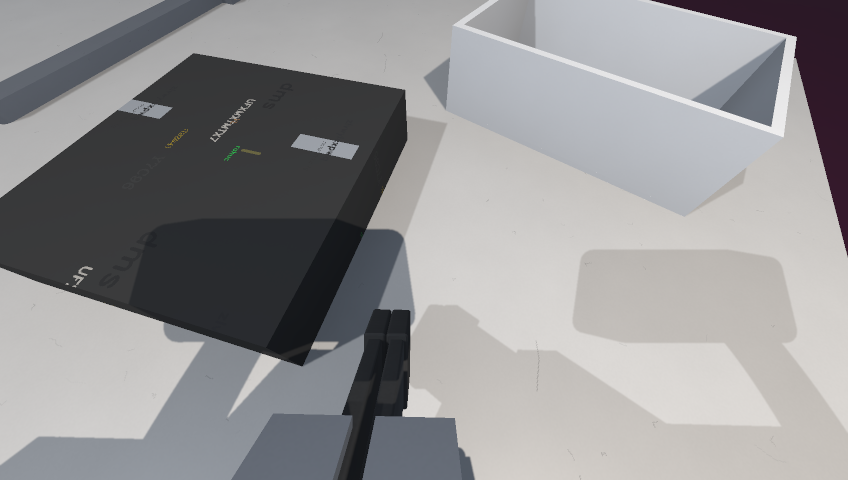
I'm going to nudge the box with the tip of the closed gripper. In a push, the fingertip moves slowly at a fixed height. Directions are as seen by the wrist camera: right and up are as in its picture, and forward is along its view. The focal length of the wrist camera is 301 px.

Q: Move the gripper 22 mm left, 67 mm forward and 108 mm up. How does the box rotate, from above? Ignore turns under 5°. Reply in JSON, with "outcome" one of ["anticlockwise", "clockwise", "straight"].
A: {"outcome": "anticlockwise"}

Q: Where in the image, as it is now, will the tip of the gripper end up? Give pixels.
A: (364, 104)

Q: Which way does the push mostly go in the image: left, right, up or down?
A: up

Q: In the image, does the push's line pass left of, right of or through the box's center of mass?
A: Right of it

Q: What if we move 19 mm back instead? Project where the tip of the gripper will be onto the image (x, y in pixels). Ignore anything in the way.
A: (384, 367)

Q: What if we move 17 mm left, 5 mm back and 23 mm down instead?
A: (334, 422)

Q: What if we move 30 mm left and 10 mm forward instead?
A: (310, 333)
